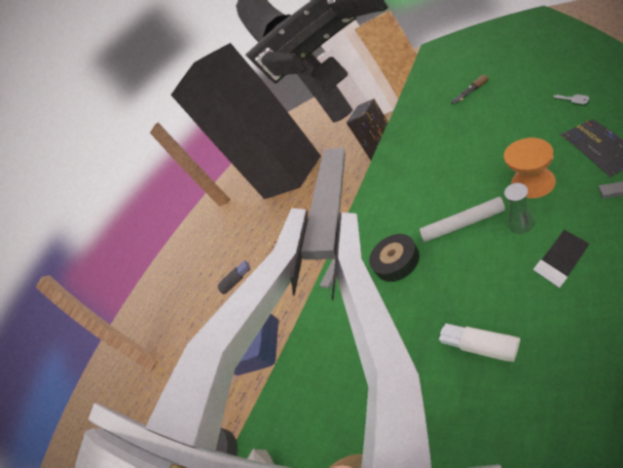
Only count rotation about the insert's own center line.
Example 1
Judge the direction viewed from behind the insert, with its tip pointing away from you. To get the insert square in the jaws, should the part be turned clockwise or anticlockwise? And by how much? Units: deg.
Clockwise, 11.2 deg

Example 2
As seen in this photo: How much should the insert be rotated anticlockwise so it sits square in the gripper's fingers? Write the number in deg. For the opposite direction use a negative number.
-11.2

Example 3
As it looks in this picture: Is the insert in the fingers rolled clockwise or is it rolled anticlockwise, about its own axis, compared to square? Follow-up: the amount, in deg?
Anticlockwise, 11.2 deg
